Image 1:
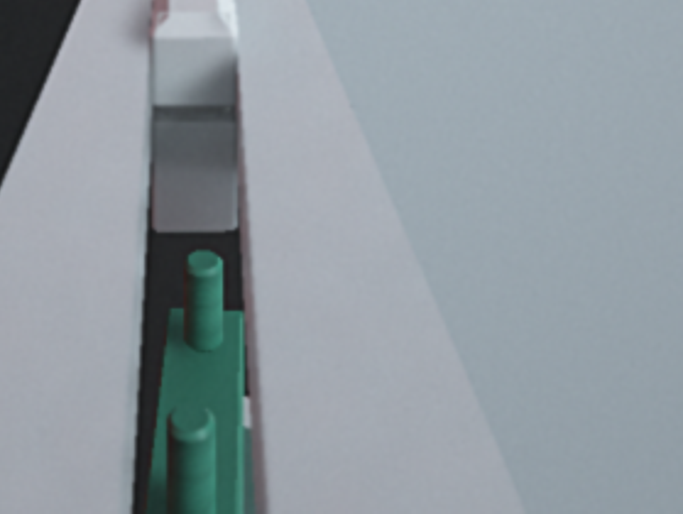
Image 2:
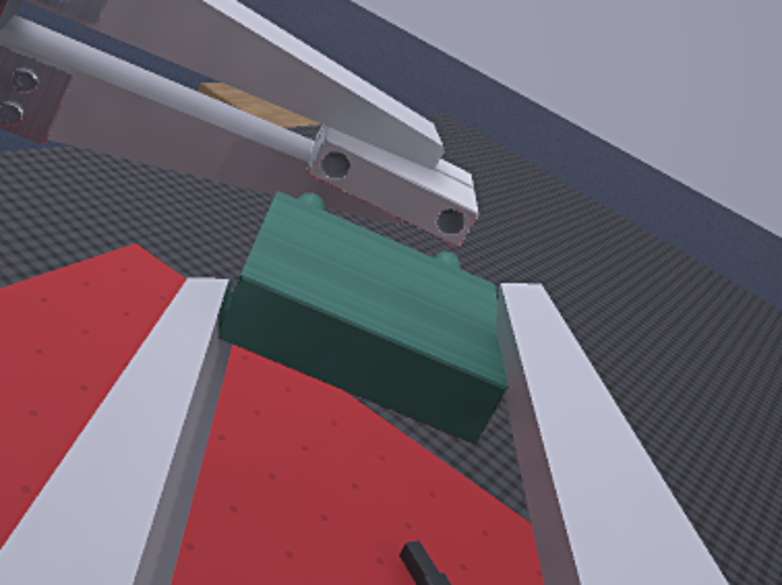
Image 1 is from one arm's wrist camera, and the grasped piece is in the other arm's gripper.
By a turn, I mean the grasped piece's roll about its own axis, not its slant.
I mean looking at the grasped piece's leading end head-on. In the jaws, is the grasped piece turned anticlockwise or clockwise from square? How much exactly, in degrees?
Anticlockwise, 22°

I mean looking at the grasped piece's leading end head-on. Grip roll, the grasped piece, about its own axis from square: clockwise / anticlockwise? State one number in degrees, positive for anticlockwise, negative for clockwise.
22
